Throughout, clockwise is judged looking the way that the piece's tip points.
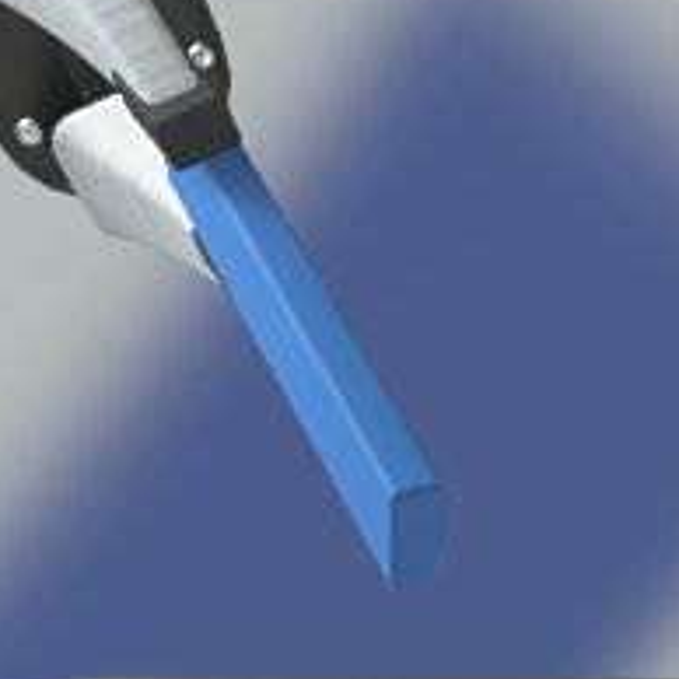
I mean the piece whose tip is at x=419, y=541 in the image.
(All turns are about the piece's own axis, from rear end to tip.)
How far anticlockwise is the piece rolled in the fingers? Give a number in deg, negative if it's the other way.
+16

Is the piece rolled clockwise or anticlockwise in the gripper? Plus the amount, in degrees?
16° anticlockwise
